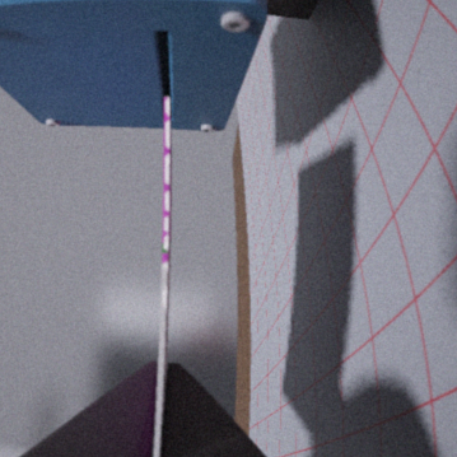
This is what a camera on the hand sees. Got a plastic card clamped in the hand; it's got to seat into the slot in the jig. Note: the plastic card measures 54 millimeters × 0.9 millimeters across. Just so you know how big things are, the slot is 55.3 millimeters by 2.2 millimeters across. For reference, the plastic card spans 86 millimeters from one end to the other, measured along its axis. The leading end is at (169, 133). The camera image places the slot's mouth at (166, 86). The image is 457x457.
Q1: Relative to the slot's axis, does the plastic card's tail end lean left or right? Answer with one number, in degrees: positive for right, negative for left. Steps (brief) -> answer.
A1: Leading end at (169, 133)
50 mm back along its center line: (164, 344)
If it were straight, that would be at (154, 345)
The difference has a component of 9.8 px right
At about 4.25 px/mm, that's 9.8 / 4.25 = 2.3 mm
Its tail end leans asin(2.3 / 50) = 3° that way, so its leading end points left
=> 3
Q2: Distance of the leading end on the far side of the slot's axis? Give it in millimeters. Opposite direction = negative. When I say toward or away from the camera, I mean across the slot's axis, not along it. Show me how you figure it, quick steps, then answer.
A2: Leading end at (169, 133), slot at (166, 86)
Gap along the axis ≈ 12.2 mm
Pushed straight in, it lands at (171, 86)
Its miss has a component of 0.6 px closer to the camera
Scale that way ≈ 1.5 px/mm
Offset = 0.6 / 1.5 = 0.4 mm
=> -0.4
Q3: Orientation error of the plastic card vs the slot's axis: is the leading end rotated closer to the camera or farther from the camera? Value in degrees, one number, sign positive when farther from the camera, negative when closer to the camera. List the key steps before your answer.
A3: If it were straight, the plastic card would be seen about 75° from end-on
It's seen about 76° from end-on
Its tail end leans 76 - 75 = 1° farther from the camera, so its leading end points closer to the camera
=> -1
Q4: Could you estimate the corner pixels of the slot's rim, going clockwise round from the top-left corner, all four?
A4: (156, 32), (167, 32), (171, 119), (164, 119)
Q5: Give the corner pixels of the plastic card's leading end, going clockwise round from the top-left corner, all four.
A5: (164, 98), (169, 98), (172, 154), (168, 154)
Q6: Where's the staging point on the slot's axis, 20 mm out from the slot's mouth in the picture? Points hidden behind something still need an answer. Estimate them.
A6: (162, 165)
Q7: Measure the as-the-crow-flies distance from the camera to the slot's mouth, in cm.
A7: 10.5 cm
